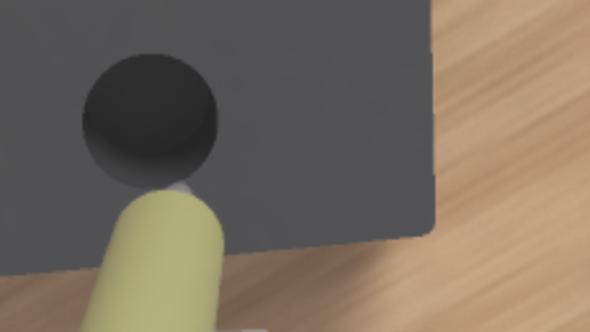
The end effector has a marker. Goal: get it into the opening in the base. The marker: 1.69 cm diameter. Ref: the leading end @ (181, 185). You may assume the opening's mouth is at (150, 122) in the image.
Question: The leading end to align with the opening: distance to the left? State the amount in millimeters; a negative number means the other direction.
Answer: 5
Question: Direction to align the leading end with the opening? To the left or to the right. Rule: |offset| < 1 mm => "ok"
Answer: left
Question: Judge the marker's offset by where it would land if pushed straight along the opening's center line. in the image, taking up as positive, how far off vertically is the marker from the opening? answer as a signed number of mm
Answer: -9 mm
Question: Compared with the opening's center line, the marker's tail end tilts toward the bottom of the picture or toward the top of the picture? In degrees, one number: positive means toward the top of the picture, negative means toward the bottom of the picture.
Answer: -1
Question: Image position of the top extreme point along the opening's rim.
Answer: (151, 53)
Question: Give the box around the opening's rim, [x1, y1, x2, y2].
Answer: [82, 53, 218, 189]
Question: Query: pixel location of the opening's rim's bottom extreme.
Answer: (149, 189)
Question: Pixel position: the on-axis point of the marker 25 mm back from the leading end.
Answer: (172, 223)
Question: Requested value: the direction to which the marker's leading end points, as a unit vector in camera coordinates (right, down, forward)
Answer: [0.11, -0.40, 0.91]
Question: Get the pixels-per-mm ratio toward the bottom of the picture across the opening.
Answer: 5.7
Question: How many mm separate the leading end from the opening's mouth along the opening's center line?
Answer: Unclear when looking along the axis: roughly 0 to 13 mm. A look from the side would settle it.
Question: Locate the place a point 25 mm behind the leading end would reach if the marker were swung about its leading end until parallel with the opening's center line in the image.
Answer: (187, 222)
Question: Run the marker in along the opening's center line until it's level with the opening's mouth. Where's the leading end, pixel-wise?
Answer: (179, 173)
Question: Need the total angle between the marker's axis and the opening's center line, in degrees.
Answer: 5
